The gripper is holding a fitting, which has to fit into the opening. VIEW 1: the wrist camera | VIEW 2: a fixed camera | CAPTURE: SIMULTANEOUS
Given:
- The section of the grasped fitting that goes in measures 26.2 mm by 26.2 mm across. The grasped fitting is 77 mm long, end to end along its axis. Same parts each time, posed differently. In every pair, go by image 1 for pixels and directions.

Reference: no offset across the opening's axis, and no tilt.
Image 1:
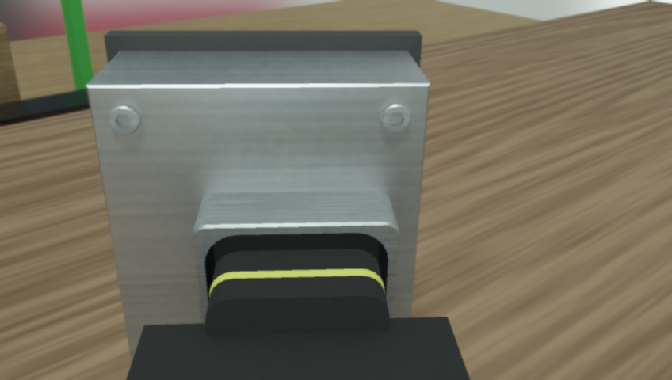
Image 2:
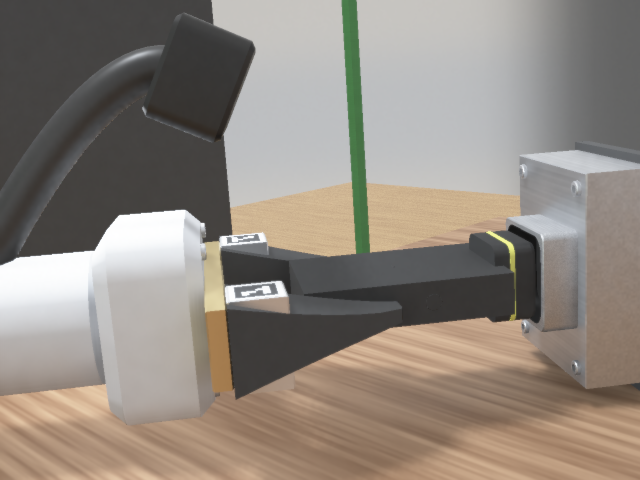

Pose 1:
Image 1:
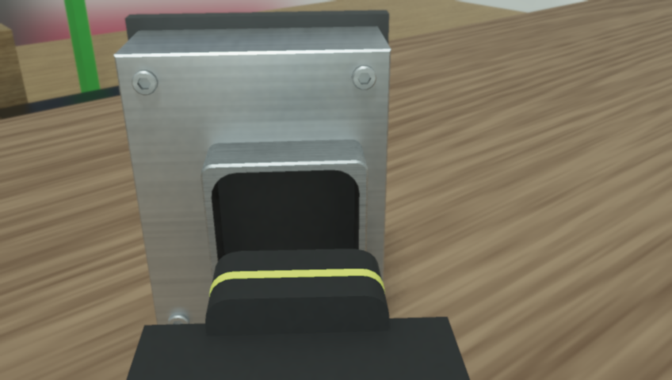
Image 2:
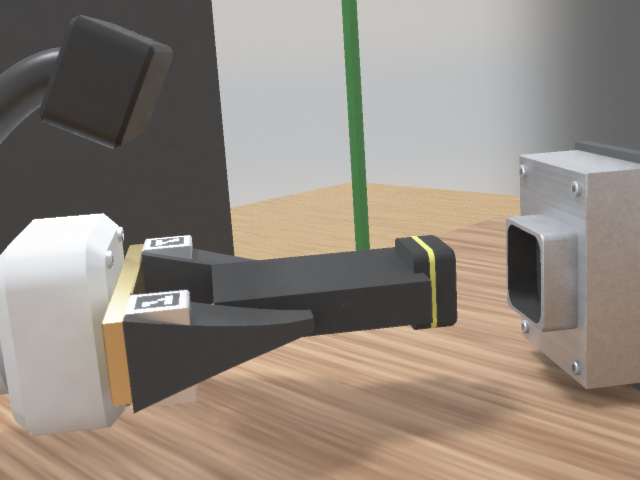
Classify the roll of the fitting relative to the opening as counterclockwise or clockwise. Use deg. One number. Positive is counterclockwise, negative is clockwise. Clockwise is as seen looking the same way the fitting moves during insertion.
-1

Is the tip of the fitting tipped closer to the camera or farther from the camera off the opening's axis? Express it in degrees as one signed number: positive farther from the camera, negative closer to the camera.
0

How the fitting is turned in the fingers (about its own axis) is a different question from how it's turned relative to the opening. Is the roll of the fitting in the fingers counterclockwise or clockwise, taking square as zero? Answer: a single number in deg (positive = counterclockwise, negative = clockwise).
0

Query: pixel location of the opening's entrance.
(287, 236)

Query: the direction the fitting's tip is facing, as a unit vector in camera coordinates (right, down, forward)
[-0.06, -0.44, 0.90]
